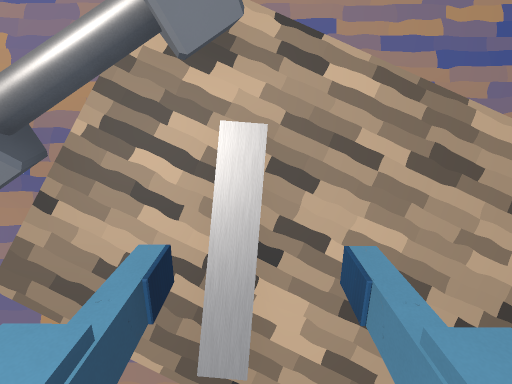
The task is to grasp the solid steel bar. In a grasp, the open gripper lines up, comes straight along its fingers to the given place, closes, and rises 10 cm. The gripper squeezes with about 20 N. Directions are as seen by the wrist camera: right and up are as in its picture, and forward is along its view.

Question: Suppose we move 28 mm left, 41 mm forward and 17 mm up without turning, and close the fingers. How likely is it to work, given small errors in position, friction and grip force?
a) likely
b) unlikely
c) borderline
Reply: a

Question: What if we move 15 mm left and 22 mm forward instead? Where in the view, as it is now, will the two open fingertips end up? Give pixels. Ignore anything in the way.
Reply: [157, 251] and [299, 252]

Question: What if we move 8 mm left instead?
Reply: [155, 263] and [323, 264]

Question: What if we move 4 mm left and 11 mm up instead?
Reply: [164, 238] and [332, 239]
